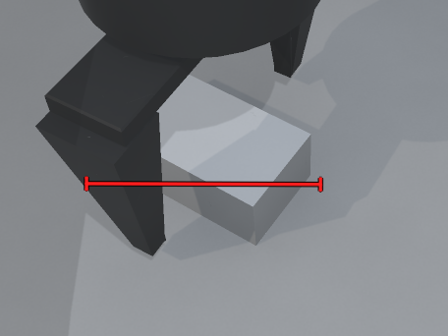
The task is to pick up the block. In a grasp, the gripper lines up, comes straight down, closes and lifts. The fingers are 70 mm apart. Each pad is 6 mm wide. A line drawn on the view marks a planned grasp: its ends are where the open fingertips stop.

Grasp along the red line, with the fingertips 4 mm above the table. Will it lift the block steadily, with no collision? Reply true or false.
false
